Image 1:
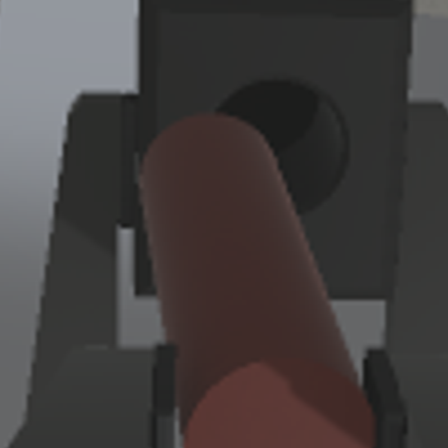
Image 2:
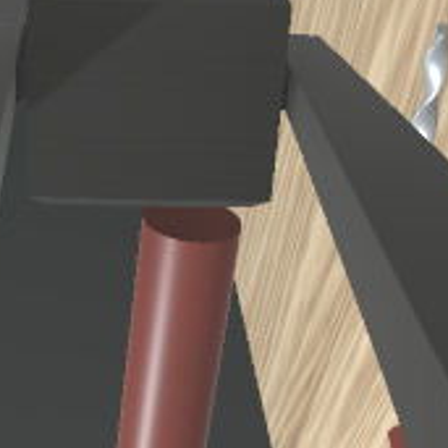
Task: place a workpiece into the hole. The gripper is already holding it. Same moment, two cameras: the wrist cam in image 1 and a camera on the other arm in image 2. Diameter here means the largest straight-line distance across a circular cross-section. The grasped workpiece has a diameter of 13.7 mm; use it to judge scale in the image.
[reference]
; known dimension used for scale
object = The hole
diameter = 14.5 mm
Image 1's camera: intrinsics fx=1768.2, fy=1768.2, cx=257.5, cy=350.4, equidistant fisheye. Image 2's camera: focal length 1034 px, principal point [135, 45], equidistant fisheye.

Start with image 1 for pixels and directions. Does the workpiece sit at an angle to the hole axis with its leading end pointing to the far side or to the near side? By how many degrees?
4° to the near side
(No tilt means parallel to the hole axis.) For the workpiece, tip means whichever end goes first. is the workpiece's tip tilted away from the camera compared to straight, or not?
no
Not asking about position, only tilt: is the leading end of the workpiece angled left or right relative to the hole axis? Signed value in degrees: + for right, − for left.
-2
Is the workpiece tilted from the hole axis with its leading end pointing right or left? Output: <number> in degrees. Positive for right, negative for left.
-2
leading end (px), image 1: [208, 179]
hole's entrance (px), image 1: [274, 148]
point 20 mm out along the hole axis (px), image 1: [290, 202]
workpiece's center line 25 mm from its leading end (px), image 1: [235, 277]
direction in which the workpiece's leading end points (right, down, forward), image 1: [-0.12, -0.43, 0.90]
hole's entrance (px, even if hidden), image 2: [142, 147]
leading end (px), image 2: [192, 219]
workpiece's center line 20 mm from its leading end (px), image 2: [176, 340]
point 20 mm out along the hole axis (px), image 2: [135, 273]
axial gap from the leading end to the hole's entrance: 10.6 mm
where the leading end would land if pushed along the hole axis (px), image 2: [197, 150]
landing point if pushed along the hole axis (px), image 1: [204, 151]
